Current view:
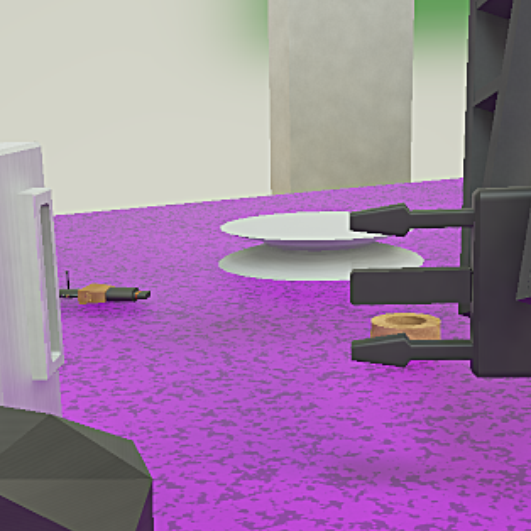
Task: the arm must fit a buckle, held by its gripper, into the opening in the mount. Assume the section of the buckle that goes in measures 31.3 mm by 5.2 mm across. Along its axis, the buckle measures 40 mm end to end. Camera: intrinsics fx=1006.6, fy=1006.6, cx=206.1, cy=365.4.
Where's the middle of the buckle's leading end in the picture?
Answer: (350, 286)
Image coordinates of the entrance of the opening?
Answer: (50, 283)
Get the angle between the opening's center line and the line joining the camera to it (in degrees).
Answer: 73
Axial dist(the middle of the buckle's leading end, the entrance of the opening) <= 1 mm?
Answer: no
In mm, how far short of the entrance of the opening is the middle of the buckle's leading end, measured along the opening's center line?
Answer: 61 mm
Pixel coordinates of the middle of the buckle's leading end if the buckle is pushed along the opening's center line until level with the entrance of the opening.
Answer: (43, 288)
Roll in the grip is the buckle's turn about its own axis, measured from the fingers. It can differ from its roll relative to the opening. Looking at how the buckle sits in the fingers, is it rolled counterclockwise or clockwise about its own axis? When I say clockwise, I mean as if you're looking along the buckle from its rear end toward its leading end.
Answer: counterclockwise
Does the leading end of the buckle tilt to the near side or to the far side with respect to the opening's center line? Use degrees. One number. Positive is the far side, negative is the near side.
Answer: 2
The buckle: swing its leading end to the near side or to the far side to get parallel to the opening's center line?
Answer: near side
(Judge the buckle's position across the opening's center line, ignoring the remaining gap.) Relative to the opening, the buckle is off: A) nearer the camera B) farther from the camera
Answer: A
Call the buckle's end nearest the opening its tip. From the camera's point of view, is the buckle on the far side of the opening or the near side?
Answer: The near side
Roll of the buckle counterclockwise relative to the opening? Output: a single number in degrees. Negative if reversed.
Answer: -3
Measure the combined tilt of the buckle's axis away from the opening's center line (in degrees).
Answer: 2
